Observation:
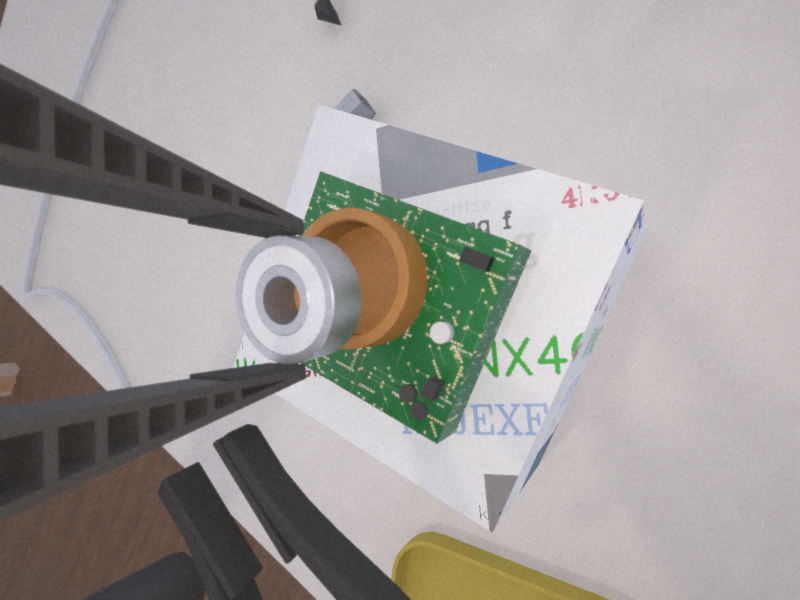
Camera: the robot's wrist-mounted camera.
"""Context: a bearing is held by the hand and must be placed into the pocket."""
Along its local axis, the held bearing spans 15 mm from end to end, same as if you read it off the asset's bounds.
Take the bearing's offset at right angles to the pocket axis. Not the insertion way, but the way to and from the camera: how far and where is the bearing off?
4.7 mm too far from the camera
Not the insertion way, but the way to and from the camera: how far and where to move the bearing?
4.7 mm closer to the camera
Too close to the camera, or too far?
Too far.
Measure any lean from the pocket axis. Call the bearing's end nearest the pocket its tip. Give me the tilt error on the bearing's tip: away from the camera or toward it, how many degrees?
Toward the camera, 2°
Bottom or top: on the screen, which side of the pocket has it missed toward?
bottom
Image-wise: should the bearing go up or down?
Up
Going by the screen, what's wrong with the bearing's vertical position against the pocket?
It's low
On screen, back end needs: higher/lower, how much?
Higher, 6°
